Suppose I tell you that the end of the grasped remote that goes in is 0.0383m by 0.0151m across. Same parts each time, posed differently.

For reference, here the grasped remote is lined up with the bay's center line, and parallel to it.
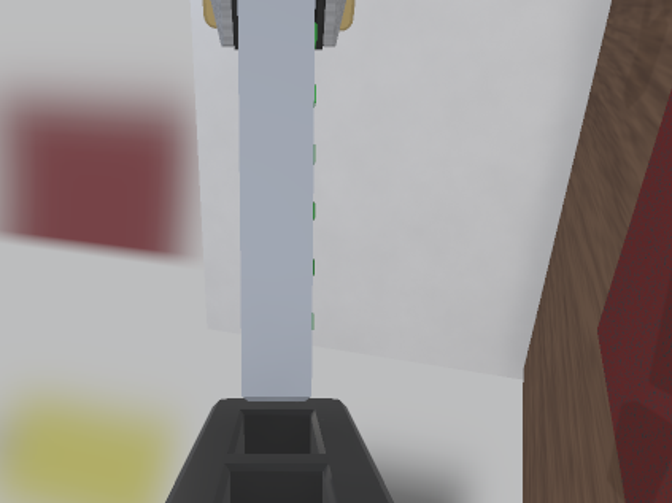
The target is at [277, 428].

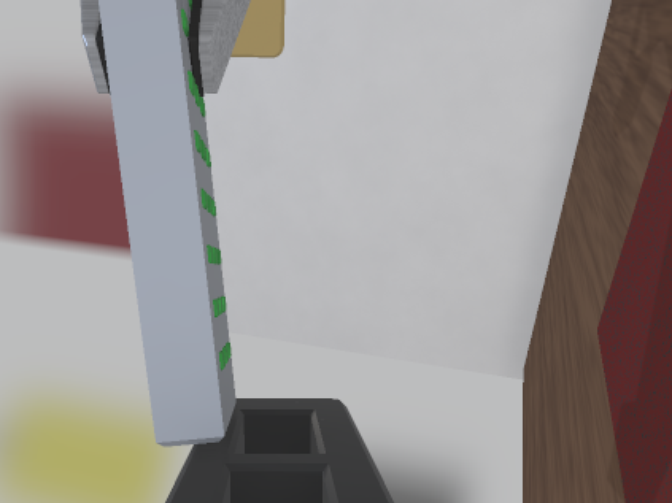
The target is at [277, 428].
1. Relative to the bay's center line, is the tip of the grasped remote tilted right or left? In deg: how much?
5° right
